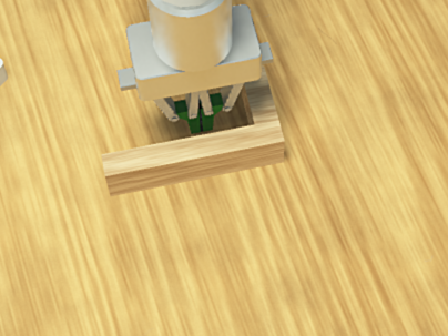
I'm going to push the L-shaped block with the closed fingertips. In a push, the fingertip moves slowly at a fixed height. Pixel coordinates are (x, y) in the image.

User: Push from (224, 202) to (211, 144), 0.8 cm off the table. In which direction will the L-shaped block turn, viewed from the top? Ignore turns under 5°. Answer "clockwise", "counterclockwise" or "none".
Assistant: none
